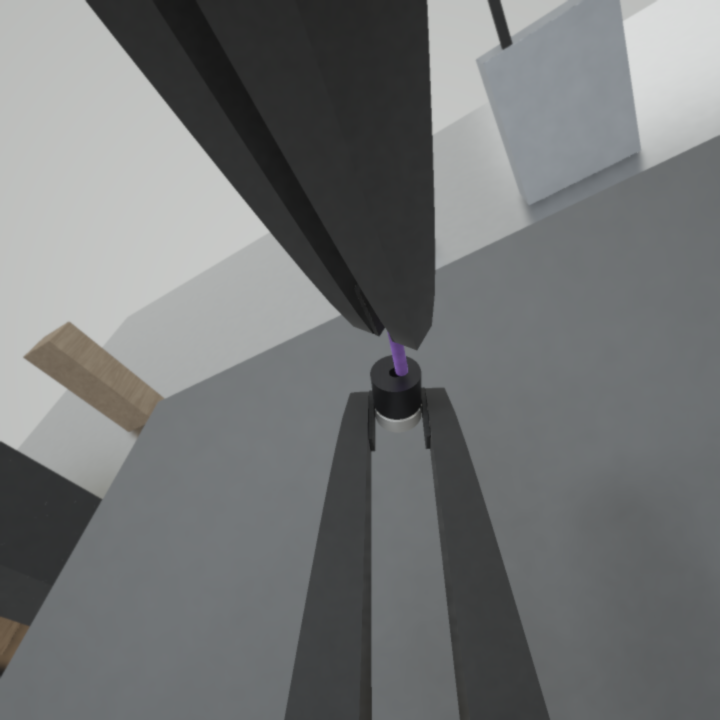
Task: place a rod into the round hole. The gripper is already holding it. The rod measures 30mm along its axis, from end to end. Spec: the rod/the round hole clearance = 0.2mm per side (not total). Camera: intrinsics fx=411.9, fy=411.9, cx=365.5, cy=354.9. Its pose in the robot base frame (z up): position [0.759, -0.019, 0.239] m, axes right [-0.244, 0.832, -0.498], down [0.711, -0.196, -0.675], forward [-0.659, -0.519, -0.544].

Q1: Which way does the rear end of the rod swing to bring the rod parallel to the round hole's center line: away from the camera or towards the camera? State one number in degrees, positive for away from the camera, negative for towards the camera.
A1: +7

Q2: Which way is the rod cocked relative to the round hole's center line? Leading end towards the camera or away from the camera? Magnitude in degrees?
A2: Away, 7 deg

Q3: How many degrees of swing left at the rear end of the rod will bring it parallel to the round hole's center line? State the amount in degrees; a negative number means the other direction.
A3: -5

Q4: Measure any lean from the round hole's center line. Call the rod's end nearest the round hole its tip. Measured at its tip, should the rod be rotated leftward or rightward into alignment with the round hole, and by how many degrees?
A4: Leftward, 5°

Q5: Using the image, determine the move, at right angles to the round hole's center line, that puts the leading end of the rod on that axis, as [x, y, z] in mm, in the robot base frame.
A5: [-0.9, -2.4, 1.1]

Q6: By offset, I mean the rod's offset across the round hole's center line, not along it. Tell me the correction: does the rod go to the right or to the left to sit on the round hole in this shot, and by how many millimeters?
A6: To the left, 2 millimeters

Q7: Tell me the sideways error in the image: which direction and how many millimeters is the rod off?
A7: Right, 2 mm

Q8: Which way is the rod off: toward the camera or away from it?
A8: Toward the camera, 2 mm.

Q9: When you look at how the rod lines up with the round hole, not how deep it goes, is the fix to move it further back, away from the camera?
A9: Yes

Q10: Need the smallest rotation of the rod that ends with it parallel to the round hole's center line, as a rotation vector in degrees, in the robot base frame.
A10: [-3, -7, 3]

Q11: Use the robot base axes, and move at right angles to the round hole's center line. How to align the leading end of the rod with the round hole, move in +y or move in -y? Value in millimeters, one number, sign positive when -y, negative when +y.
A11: +2

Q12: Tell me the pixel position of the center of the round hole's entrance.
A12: (395, 372)

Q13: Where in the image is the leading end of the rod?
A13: (402, 371)

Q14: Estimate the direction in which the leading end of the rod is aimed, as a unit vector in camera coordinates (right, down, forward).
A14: [0.18, 0.62, 0.77]

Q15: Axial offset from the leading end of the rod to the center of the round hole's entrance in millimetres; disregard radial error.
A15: 2 mm

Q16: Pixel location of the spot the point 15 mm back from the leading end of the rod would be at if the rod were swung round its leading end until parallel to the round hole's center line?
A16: (400, 338)

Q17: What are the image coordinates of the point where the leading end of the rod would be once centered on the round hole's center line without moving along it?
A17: (395, 369)
